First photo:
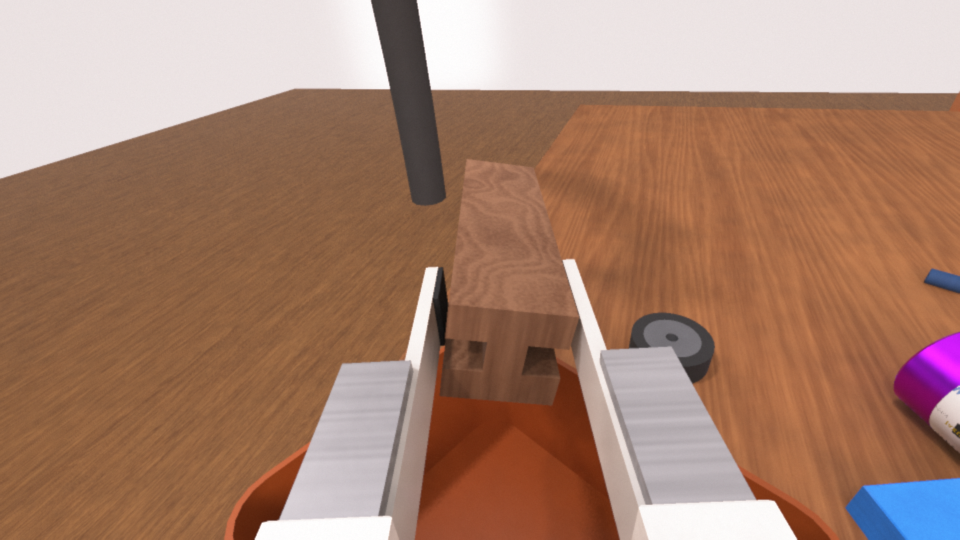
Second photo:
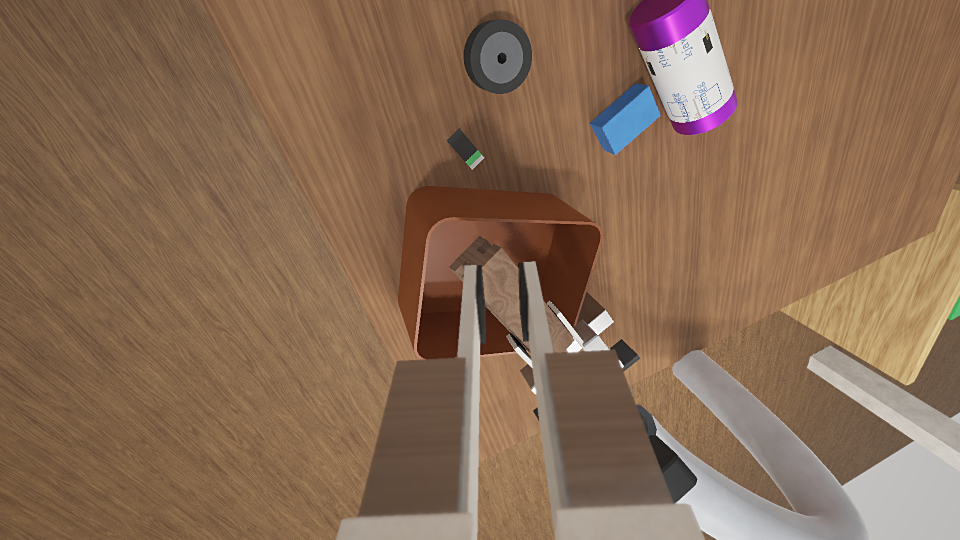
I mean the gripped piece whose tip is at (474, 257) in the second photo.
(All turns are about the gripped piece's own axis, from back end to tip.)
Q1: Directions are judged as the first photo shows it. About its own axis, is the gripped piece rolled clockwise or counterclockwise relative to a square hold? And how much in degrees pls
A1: clockwise, 11°
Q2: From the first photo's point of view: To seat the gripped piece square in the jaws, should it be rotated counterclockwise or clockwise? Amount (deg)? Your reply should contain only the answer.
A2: counterclockwise, 11°
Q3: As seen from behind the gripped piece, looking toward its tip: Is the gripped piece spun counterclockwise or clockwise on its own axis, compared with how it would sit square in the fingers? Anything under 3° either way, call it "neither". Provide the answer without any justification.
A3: clockwise
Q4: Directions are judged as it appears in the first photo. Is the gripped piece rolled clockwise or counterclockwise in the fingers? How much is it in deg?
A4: clockwise, 11°
